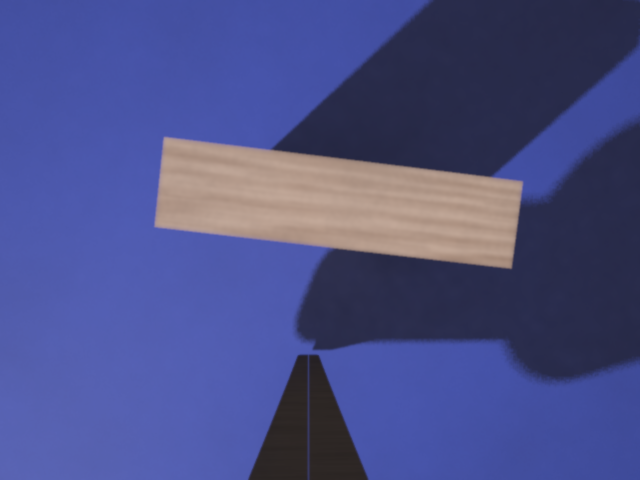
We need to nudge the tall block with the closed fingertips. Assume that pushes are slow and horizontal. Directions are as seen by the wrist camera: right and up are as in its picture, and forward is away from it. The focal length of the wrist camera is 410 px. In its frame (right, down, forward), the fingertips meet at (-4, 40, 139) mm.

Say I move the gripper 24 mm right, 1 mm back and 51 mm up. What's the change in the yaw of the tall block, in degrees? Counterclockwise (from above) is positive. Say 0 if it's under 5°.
25

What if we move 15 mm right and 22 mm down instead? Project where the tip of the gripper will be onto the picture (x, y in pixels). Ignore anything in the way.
(351, 424)

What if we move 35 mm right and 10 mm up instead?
(410, 328)

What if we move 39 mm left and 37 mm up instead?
(193, 249)
